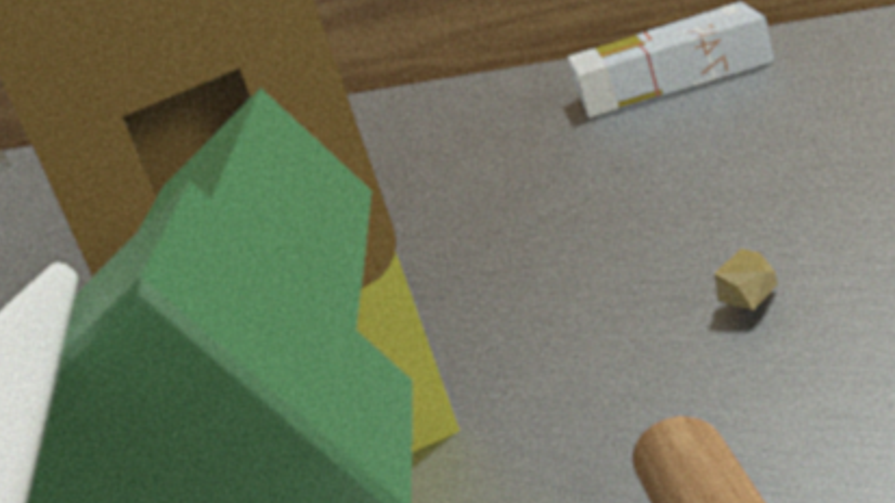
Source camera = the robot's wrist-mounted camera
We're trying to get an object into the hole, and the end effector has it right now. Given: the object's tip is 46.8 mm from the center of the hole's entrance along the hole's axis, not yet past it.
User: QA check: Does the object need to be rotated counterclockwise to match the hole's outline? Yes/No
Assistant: No
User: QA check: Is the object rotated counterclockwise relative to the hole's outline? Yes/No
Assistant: Yes
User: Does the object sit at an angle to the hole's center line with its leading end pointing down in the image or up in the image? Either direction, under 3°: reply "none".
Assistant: Up
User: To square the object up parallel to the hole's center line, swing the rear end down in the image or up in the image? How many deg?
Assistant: 10° up
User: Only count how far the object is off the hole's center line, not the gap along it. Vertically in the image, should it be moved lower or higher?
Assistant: Lower
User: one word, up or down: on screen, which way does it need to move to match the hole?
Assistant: down
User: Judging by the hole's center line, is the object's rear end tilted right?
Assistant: No
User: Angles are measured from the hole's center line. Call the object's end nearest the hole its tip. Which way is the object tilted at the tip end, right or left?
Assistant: Right
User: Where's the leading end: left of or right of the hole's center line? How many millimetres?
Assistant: 4.7 mm right
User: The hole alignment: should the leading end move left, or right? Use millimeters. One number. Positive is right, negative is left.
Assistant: -4.7
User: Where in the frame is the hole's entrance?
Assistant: [204, 149]
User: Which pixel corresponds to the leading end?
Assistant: [265, 187]
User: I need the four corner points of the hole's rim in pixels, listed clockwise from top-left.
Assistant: [121, 116], [239, 67], [283, 181], [169, 229]
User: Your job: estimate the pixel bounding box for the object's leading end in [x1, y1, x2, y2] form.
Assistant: [167, 91, 367, 276]
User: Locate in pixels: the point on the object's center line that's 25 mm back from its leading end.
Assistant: [243, 253]
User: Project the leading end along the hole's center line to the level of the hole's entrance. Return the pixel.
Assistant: [225, 136]
